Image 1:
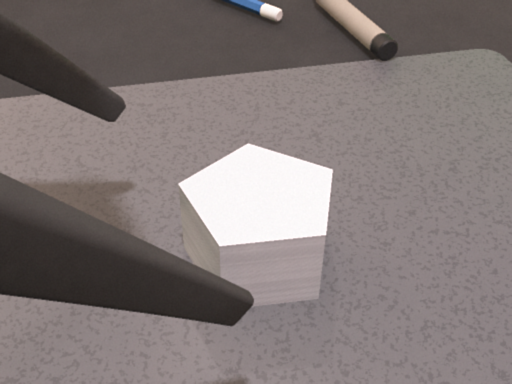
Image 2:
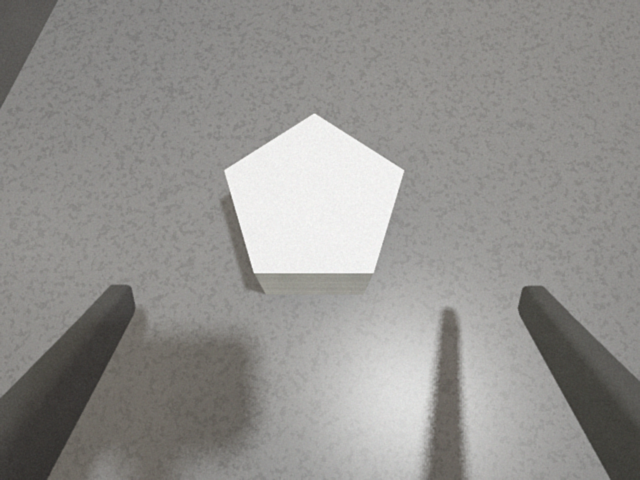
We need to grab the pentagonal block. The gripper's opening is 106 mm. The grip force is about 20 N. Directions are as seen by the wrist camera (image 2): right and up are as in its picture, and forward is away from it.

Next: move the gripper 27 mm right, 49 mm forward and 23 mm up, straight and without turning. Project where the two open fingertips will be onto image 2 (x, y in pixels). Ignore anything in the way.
[255, 220] and [535, 221]

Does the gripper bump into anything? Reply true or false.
true
